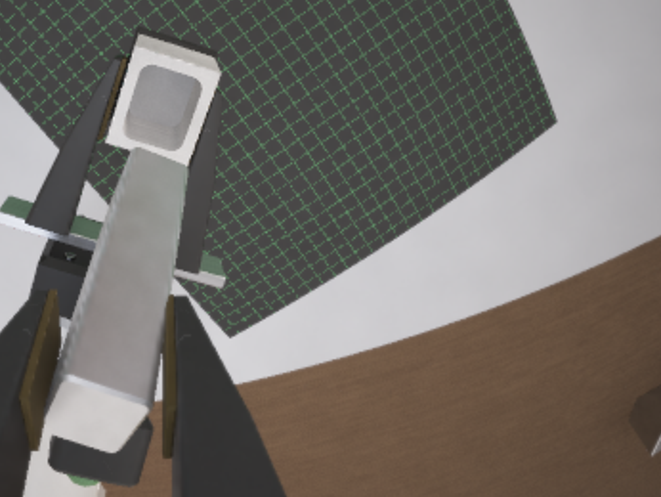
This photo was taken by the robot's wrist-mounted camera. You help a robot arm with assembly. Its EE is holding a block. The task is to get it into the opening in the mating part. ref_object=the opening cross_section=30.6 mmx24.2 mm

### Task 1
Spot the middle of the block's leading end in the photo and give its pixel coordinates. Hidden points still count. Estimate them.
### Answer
(148, 185)

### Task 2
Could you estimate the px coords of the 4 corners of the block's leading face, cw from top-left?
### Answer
(135, 146), (187, 166), (160, 220), (112, 202)

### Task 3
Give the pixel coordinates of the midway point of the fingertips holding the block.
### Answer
(111, 318)

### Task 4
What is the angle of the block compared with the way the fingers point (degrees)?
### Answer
11°

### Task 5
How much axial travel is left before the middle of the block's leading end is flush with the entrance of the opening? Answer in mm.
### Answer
Can't tell exactly from this far: about 21 to 42 mm. A closer look would settle it.

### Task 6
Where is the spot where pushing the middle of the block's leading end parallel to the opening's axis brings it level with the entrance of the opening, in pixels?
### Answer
(151, 151)

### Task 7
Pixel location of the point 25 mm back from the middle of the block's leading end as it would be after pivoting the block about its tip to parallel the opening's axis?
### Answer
(146, 221)

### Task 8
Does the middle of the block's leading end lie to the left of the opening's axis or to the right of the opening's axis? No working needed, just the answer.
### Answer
Left

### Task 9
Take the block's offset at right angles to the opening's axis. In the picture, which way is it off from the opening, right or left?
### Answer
left

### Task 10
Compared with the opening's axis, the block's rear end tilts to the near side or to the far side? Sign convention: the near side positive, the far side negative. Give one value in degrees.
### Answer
-9

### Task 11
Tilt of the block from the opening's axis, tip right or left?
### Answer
Right

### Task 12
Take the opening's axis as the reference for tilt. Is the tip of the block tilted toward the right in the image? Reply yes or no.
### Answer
yes

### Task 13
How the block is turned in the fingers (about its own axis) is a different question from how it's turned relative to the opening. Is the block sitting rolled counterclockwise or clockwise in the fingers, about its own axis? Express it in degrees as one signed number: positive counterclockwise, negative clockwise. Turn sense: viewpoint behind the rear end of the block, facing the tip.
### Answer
-19

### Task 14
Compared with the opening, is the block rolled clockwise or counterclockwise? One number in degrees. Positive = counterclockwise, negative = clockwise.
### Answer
-4

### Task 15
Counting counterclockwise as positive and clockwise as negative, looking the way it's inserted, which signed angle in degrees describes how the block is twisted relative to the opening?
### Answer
-4°

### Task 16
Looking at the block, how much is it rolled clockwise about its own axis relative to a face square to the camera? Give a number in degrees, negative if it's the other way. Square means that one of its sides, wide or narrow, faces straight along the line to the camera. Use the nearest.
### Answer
9

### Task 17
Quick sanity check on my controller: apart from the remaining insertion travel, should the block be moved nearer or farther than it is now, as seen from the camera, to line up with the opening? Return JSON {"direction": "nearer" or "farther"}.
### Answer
{"direction": "nearer"}

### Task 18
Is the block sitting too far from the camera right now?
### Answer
Yes
